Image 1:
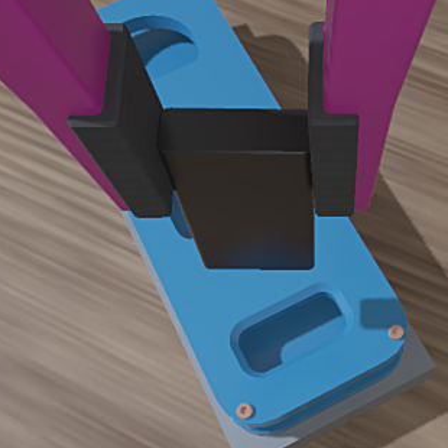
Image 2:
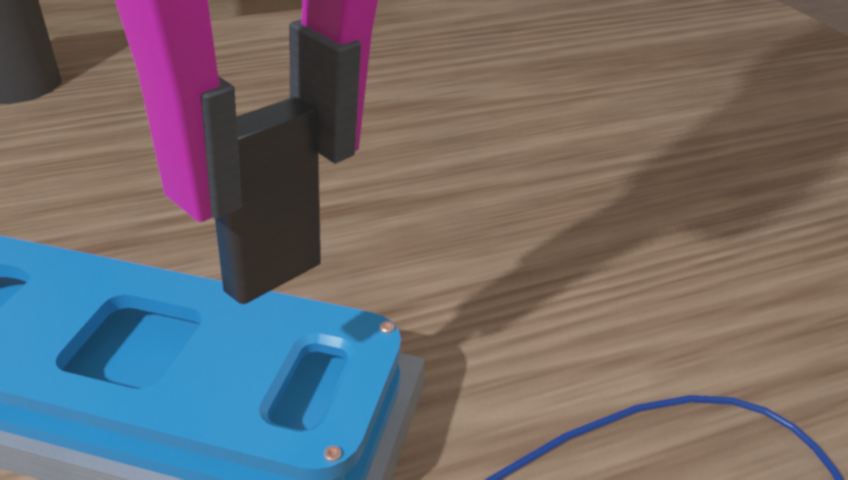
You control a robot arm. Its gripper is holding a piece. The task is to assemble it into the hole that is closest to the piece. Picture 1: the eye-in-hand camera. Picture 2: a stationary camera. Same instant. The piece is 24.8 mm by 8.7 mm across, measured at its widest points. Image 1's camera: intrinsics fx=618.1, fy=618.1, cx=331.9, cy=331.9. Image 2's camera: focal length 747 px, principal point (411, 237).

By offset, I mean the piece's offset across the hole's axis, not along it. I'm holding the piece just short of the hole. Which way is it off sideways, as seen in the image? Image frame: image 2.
Left.
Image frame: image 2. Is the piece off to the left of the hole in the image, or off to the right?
It's off to the left.
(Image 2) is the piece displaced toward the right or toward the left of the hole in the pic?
toward the left
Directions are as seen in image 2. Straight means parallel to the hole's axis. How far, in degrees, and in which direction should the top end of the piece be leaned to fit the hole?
3° to the left
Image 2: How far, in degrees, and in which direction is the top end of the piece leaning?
3° to the right
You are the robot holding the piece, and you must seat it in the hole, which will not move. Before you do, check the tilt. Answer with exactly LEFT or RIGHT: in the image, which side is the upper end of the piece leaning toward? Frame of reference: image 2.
RIGHT
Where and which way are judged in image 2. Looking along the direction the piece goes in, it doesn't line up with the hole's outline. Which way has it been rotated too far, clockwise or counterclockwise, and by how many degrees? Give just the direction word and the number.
clockwise 28
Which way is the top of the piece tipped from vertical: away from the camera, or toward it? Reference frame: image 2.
away
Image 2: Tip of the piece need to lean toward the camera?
No
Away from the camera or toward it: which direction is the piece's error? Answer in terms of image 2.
Away from the camera.
